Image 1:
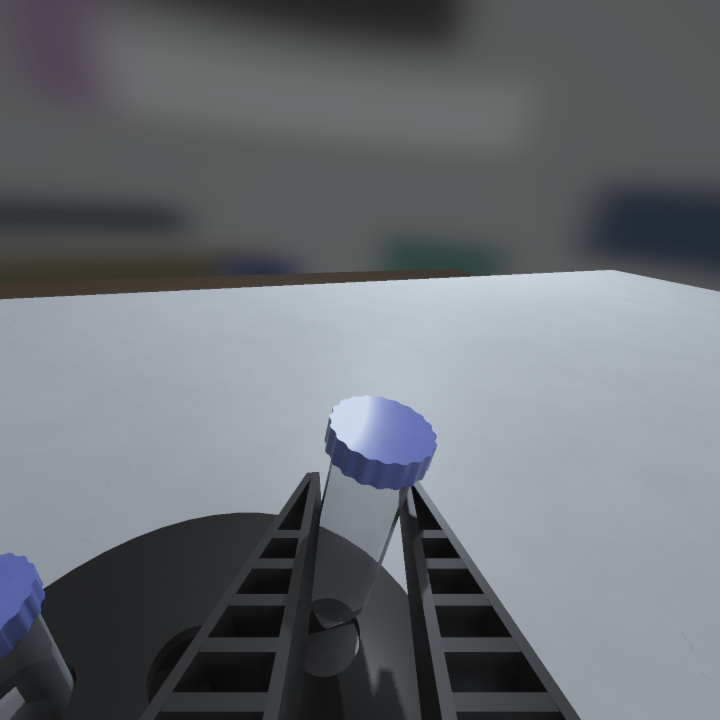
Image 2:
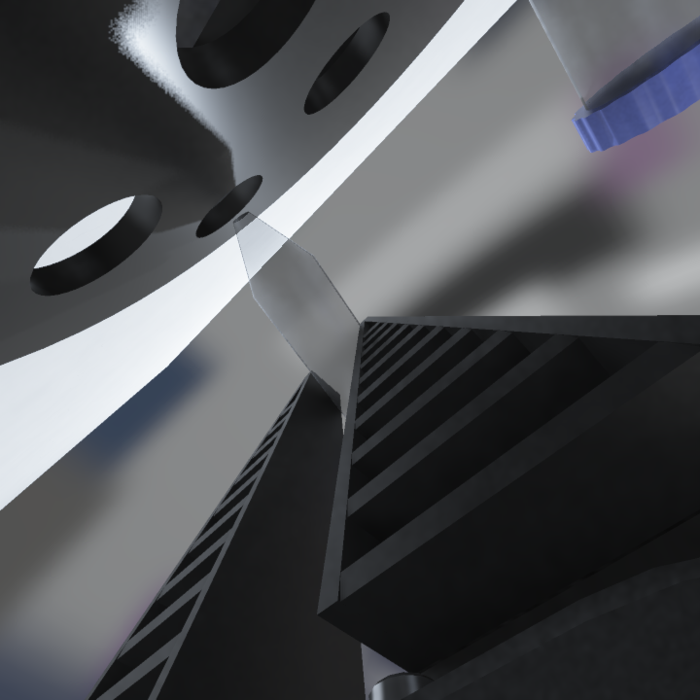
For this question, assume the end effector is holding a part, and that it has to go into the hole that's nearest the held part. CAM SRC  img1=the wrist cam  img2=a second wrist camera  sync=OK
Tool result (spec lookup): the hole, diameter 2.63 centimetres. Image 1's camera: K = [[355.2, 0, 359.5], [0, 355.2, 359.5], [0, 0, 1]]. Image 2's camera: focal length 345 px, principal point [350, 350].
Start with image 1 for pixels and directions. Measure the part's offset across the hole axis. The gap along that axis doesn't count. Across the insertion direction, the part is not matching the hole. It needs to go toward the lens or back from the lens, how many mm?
Toward the lens, 3.2 mm.
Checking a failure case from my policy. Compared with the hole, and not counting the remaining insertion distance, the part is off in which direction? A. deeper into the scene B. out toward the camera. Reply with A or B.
A
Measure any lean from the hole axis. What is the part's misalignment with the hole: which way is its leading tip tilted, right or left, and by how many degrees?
Left, 7 degrees
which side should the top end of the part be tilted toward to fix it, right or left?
left
